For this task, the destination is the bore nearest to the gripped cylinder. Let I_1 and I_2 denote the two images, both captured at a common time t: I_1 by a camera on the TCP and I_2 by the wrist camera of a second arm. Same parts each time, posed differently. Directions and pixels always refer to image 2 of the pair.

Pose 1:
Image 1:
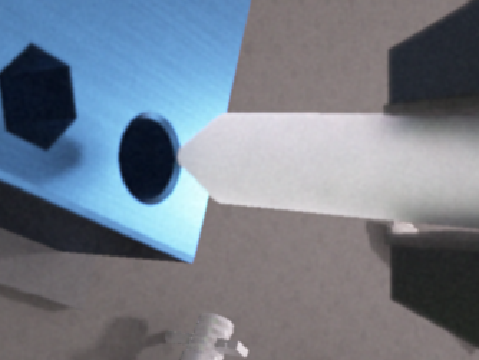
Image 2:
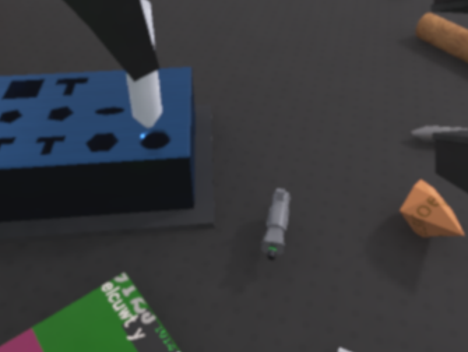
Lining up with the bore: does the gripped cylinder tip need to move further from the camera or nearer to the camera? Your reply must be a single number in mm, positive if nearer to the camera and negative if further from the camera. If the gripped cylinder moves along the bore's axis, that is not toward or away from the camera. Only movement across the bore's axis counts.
-0.3

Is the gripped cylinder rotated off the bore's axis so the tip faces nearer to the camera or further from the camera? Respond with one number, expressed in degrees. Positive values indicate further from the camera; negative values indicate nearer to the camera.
4

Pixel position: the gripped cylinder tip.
(148, 124)

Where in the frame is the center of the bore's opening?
(155, 139)

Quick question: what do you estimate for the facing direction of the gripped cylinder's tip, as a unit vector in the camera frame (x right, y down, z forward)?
[-0.02, 0.81, 0.59]

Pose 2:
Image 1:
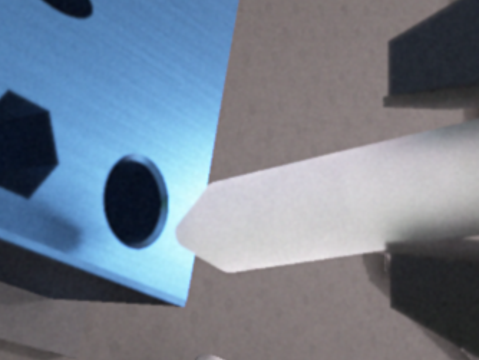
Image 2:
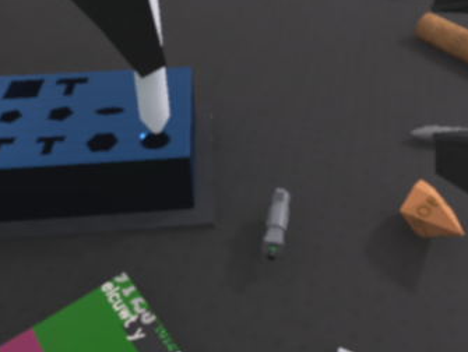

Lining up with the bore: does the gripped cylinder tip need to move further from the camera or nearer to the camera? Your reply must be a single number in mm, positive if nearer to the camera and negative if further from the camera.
-6.0

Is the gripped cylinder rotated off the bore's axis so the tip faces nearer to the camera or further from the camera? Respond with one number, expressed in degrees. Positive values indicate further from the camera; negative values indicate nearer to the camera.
-8

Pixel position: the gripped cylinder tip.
(156, 130)

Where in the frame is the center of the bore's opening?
(155, 139)

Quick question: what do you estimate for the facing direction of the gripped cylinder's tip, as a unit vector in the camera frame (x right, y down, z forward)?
[0.02, 0.91, 0.42]

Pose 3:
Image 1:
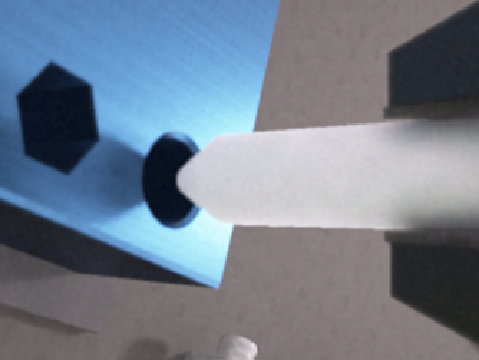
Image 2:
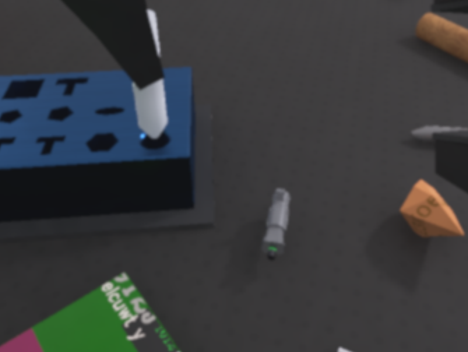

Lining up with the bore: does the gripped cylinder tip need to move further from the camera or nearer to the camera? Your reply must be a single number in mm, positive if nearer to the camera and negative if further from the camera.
0.0

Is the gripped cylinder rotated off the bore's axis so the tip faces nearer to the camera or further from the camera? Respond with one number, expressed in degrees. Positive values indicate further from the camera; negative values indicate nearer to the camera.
-1

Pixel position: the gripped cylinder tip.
(154, 135)

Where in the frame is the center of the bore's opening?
(155, 139)

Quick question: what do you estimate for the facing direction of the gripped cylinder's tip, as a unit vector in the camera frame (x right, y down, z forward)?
[0.00, 0.85, 0.53]

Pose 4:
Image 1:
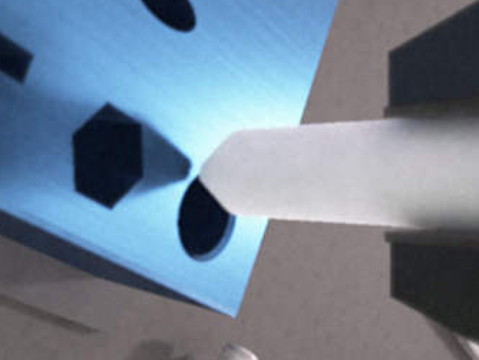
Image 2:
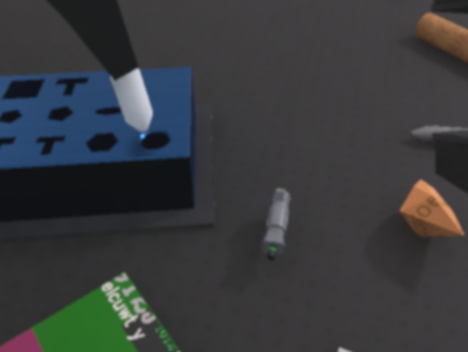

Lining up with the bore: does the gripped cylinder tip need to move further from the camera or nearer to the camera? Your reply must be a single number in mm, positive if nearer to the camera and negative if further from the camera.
7.3

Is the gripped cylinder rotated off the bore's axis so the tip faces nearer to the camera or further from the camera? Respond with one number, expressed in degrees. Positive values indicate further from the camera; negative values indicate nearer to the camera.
-4

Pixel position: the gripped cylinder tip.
(143, 129)

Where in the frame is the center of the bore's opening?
(155, 139)

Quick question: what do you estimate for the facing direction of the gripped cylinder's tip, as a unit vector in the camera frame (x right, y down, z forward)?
[0.16, 0.85, 0.51]

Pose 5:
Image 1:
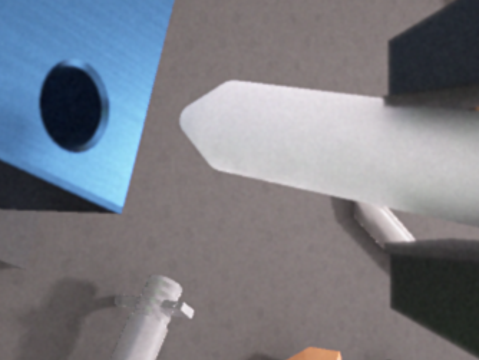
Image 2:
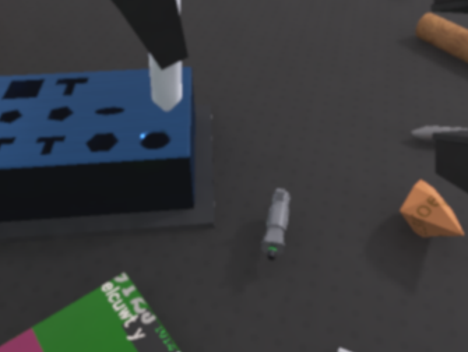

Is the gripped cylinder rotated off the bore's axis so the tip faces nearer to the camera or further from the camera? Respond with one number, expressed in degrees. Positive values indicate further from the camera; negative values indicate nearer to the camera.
10

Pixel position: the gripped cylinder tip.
(167, 108)

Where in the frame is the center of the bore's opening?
(155, 139)

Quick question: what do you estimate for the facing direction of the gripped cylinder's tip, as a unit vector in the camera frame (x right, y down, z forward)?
[-0.09, 0.74, 0.67]
